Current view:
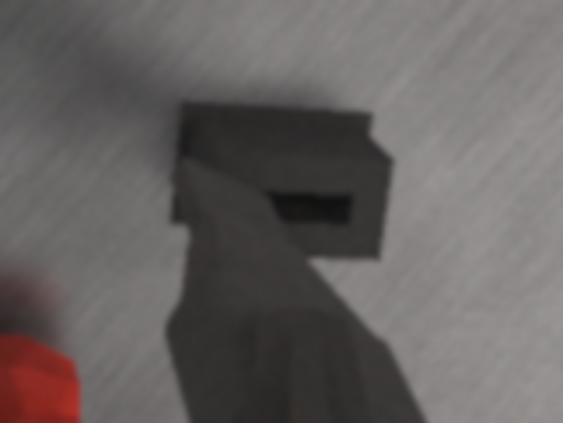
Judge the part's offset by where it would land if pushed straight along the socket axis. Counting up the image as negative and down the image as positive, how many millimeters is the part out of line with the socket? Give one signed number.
-5 mm
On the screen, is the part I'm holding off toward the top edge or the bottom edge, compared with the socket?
top
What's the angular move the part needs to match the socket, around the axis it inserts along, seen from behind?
23.7 degrees counterclockwise
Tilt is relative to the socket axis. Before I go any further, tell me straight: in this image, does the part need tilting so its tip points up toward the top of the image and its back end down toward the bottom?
No
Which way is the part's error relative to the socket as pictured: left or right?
Left
